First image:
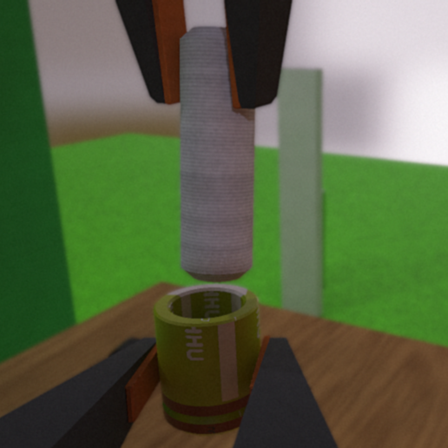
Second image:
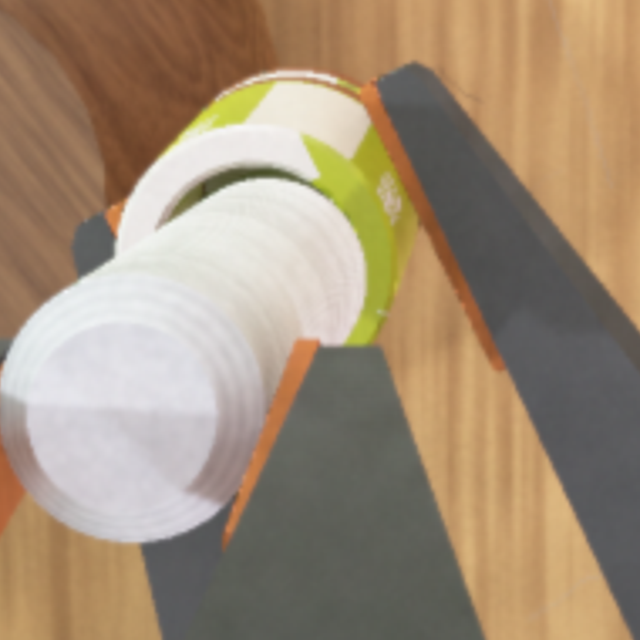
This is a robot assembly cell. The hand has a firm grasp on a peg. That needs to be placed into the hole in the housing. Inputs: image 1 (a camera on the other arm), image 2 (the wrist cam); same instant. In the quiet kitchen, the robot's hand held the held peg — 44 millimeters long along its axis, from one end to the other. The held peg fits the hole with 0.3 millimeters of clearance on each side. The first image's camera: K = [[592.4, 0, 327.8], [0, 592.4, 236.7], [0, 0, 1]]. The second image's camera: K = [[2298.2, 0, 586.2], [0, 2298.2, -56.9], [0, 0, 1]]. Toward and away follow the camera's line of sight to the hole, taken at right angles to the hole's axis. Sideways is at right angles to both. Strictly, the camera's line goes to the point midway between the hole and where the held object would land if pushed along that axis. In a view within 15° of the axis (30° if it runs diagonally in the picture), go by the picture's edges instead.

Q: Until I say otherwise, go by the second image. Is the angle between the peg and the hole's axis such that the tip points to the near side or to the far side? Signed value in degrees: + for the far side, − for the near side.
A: 5.4

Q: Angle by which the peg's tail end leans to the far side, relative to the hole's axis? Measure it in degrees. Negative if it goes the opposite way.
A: -5.4

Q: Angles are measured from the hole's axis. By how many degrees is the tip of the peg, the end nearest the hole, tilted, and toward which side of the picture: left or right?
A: 3.7° to the right

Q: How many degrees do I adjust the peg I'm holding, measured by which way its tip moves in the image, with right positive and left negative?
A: -3.7°

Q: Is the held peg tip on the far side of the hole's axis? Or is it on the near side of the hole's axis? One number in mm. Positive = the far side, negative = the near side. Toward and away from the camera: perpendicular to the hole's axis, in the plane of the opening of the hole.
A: -1.8

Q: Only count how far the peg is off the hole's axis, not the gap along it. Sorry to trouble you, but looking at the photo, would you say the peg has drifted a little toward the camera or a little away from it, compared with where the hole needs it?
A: toward
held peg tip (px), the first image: [216, 275]
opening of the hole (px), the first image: [206, 302]
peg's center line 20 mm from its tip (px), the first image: [217, 169]
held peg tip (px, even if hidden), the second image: [272, 273]
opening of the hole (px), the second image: [255, 264]
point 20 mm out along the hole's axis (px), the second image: [202, 351]
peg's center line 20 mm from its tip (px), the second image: [216, 326]
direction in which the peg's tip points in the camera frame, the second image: [0.03, -0.01, 1.00]
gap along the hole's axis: 5.4 mm
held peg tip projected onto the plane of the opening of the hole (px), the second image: [284, 252]
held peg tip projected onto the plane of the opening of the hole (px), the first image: [218, 302]
